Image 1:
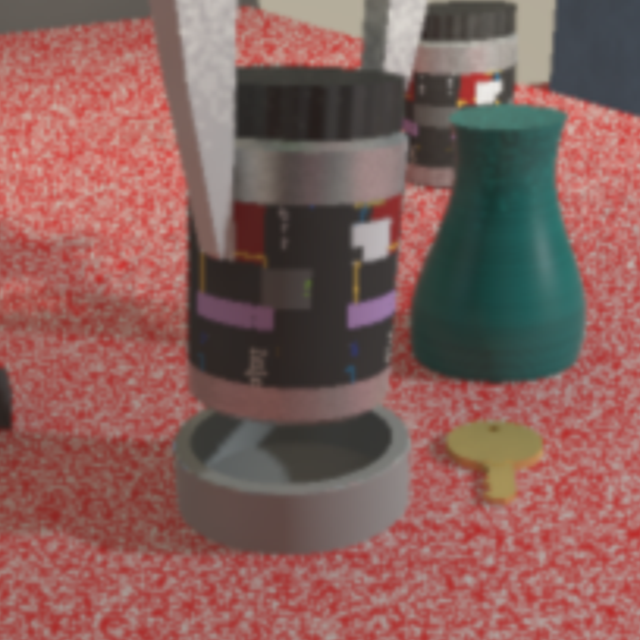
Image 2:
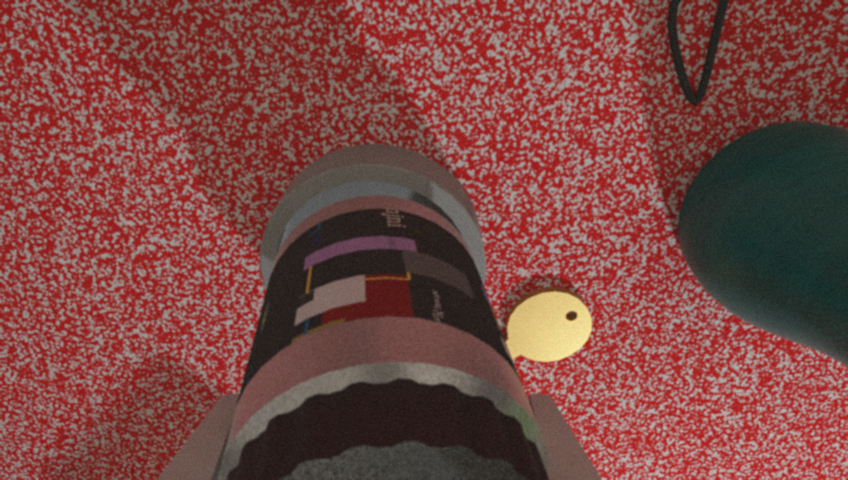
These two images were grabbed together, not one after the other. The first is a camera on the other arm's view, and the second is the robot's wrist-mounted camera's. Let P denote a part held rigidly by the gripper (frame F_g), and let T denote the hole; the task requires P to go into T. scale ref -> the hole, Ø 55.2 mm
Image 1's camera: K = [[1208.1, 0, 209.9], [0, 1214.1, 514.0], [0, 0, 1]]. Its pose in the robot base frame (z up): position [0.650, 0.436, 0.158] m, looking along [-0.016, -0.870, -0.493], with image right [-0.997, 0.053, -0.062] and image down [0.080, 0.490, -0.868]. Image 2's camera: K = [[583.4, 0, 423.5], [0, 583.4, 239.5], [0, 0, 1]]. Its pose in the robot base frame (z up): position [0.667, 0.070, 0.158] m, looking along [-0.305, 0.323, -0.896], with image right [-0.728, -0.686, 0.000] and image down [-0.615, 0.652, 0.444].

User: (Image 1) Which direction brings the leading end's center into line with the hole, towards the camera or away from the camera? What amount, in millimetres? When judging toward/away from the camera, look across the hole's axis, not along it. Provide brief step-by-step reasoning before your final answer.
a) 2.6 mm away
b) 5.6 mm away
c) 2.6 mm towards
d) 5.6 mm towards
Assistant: Image 1: leading end at (286, 392), hole at (290, 436)
Image 2: leading end at (375, 287), hole at (373, 271)
Let g be the gap along the axis, d the offset away from image 1's camera, and s the offset to the right in image 1
s ≈ -0.6 mm
In image 1 it looks 11.9 mm out along the axis: 0.9 g + 0.44 d = 11.9
In image 2 it looks 3.9 mm out along the axis: 0.5 g - 0.68 d + 0.54 s = 3.9
Solving: g = 12.0 mm, d = 2.6 mm
Final answer: c
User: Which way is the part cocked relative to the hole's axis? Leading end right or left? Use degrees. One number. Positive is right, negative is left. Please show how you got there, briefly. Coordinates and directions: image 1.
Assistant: Leading end at (286, 392)
50 mm back along its center line: (294, 203)
If it were straight, that would be at (280, 207)
The difference has a component of 13.8 px right
At about 4.0 px/mm, that's 13.8 / 4.0 = 3.4 mm
Its tail end leans asin(3.4 / 50) = 4° that way, so its leading end points left
Final answer: -4
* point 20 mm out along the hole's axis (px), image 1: (288, 368)
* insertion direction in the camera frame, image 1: [0.06, 0.87, 0.49]
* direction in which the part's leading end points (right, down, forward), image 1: [-0.01, 0.91, 0.42]
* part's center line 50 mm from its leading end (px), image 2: (383, 422)
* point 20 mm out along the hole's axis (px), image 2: (367, 310)
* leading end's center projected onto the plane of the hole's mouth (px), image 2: (378, 265)
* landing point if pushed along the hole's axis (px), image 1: (288, 432)
